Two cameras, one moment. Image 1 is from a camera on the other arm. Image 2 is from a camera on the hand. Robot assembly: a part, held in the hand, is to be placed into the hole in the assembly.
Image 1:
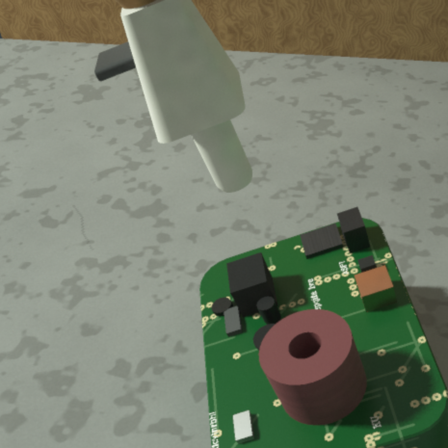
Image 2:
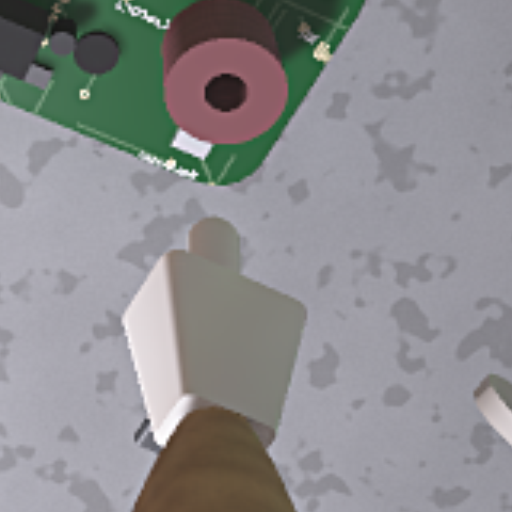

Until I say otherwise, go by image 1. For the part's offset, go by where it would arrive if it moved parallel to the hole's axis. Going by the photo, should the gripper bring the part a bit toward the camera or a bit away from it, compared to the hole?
A bit toward the camera, 5.0 mm.

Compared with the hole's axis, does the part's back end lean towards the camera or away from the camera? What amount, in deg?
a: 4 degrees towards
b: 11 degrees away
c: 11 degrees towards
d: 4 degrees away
d

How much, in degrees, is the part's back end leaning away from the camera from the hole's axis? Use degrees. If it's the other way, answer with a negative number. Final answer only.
4

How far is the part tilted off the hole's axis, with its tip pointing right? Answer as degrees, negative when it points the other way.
1

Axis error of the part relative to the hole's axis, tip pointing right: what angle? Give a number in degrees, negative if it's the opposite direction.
1
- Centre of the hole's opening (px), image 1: (304, 345)
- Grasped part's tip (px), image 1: (236, 182)
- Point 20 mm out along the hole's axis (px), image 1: (272, 272)
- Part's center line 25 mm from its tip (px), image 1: (160, 20)
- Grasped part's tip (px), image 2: (213, 234)
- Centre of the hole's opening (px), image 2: (226, 92)
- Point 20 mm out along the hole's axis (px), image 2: (239, 170)
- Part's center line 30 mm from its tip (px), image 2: (214, 454)
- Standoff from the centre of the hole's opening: 35.5 mm
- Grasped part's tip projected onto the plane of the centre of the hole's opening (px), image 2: (196, 81)
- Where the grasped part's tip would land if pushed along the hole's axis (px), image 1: (299, 327)
